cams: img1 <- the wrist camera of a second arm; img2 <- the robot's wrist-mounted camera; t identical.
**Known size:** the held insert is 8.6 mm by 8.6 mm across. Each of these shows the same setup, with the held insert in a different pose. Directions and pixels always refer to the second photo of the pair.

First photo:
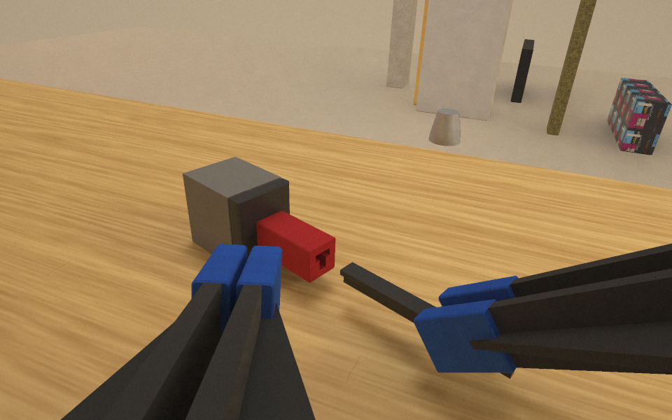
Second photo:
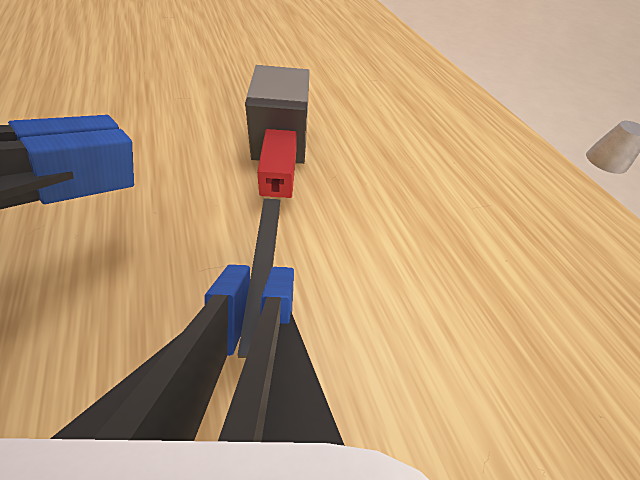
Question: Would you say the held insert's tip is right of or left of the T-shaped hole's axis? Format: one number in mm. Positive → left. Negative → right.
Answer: 0.0
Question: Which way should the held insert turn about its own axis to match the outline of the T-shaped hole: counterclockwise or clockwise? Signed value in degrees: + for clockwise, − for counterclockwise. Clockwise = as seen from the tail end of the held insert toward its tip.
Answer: 0
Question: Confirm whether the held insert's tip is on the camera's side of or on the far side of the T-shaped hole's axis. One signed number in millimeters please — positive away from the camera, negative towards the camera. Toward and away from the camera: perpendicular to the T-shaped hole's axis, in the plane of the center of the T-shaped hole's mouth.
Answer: 0.0
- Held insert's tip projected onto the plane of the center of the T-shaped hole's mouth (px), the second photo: (275, 185)
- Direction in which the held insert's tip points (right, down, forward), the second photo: [0.00, -0.77, 0.63]

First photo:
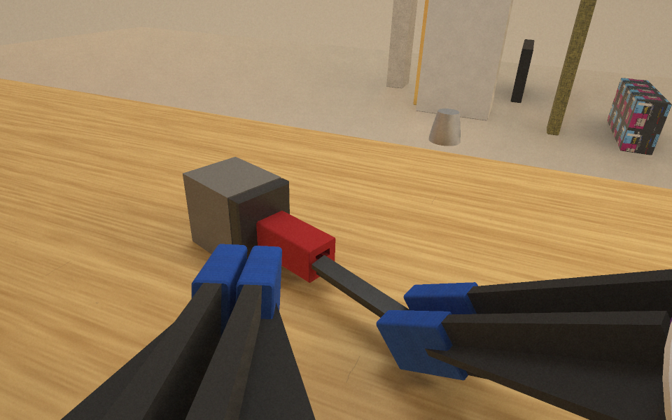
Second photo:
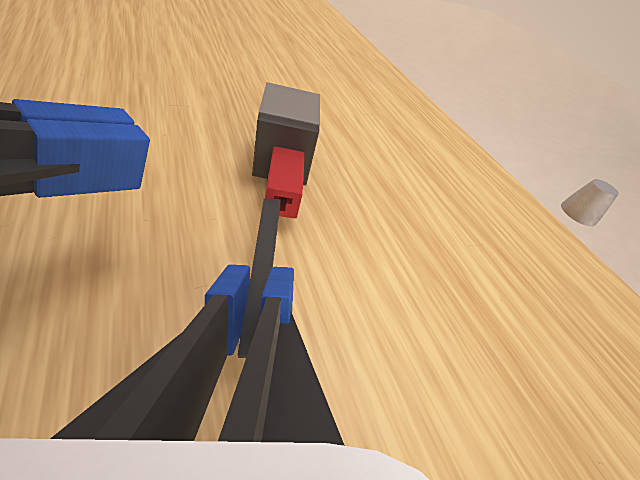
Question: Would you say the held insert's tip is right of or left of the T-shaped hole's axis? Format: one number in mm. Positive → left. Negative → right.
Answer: 4.9
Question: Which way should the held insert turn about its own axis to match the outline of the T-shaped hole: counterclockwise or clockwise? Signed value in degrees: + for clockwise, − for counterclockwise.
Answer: 8
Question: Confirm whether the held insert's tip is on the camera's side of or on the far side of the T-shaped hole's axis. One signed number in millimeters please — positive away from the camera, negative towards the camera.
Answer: -0.2
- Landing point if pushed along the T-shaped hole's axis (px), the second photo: (272, 202)
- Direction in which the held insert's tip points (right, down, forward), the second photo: [0.00, -0.77, 0.63]

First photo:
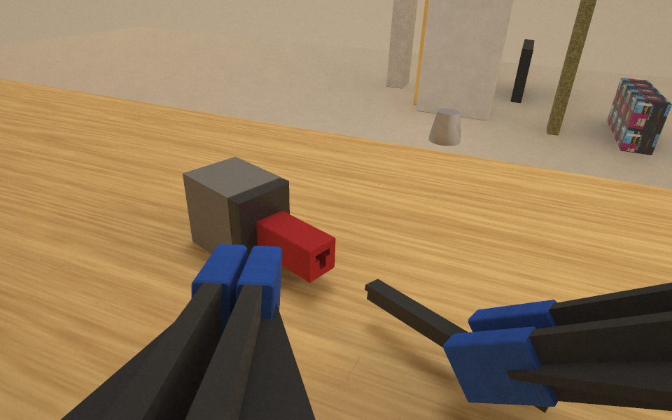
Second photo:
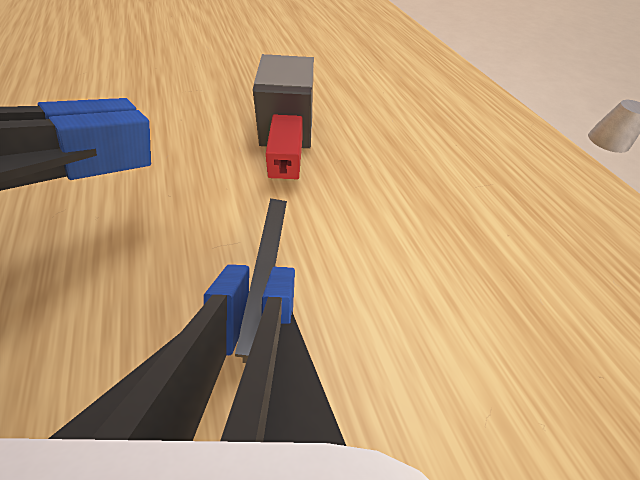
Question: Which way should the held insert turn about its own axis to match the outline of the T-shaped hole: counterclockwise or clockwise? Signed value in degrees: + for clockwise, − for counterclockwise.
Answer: -8
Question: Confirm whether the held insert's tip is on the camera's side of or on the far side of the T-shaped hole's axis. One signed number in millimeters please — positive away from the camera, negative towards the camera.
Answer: 1.3
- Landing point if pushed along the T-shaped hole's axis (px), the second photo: (282, 168)
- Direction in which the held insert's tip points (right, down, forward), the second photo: [0.05, -0.77, 0.64]

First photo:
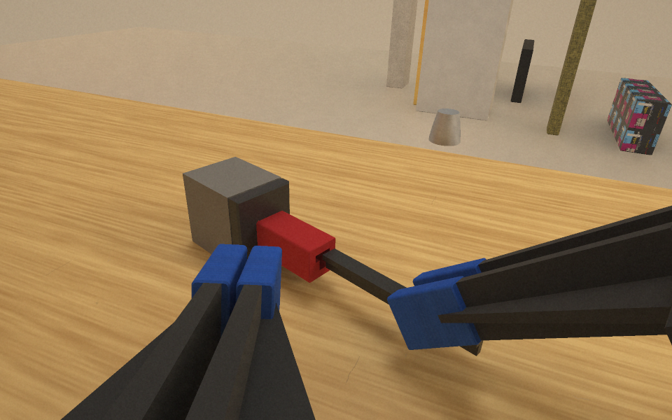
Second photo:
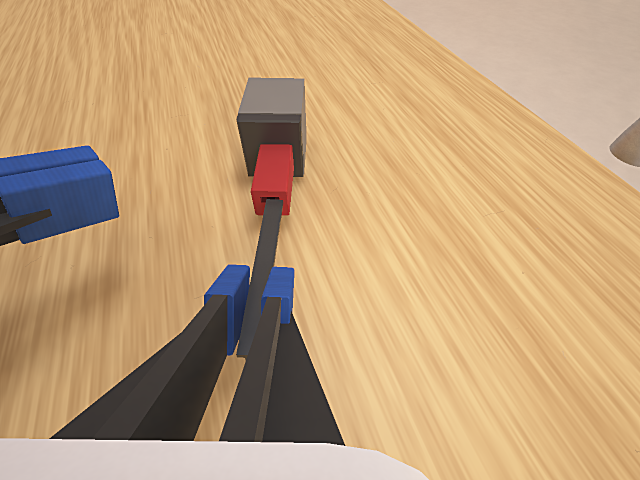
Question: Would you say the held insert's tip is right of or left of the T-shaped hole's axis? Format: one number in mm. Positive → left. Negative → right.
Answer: -2.5
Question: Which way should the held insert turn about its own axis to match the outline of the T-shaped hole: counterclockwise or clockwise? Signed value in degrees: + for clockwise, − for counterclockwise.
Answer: -2
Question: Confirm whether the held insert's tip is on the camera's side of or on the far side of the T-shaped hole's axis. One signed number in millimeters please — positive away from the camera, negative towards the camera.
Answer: -0.6
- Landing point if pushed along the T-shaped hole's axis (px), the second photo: (275, 203)
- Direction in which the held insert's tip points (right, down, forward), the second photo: [0.02, -0.77, 0.64]
